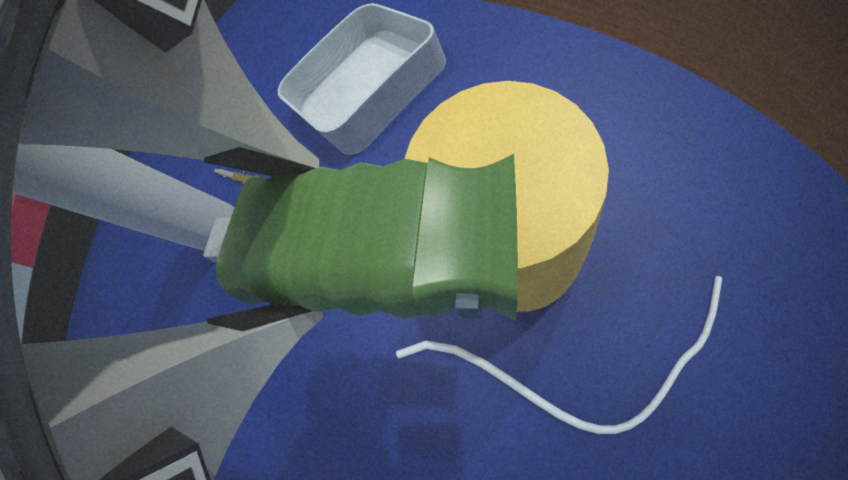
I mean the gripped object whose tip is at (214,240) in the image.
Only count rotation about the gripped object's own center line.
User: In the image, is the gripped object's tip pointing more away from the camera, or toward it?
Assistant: away
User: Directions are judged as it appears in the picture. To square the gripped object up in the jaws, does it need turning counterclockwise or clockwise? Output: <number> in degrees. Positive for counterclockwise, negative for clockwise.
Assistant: 26
